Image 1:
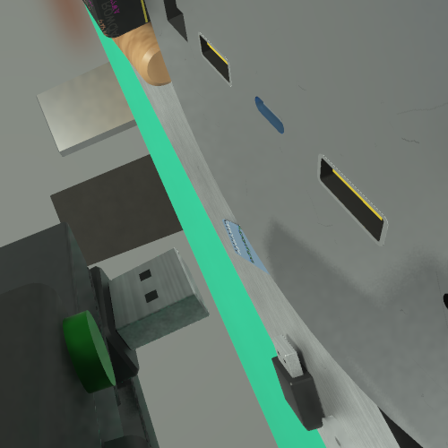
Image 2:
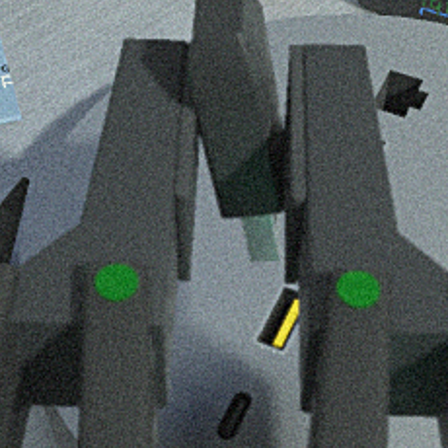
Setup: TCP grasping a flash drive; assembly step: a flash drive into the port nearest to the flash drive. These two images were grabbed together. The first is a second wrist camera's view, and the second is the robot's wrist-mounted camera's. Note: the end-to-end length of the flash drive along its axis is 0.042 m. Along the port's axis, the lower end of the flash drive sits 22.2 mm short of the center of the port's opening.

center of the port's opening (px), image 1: [349, 197]
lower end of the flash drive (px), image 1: [191, 278]
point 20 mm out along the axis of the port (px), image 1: [199, 252]
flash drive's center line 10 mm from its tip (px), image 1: [129, 308]
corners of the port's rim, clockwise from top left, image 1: [321, 156], [384, 220], [379, 242], [320, 179]
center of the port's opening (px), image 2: [283, 318]
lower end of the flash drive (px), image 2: [266, 232]
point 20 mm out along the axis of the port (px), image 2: [290, 243]
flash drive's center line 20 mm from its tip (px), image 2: [245, 135]
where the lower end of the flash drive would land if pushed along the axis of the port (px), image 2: [261, 316]
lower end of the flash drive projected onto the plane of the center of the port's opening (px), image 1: [353, 221]
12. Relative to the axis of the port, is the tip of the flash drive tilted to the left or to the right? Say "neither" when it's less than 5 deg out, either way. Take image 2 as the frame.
right
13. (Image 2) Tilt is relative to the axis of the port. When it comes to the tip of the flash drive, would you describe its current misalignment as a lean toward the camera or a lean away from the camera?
Toward
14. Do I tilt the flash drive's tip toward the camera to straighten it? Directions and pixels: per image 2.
No.
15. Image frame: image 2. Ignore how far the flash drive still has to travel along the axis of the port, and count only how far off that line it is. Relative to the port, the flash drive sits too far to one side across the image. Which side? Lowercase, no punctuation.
left
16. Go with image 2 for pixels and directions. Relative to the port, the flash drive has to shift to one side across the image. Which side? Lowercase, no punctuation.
right
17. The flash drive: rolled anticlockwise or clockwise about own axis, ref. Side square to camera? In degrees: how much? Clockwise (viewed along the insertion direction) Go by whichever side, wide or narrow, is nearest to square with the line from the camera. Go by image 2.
9.2 deg clockwise
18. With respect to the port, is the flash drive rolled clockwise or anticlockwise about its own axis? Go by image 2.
anticlockwise
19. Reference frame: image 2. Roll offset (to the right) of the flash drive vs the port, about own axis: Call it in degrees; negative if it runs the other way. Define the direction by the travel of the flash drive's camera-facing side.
22.8
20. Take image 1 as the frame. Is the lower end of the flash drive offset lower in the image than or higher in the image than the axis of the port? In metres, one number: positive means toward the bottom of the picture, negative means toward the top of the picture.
0.0030
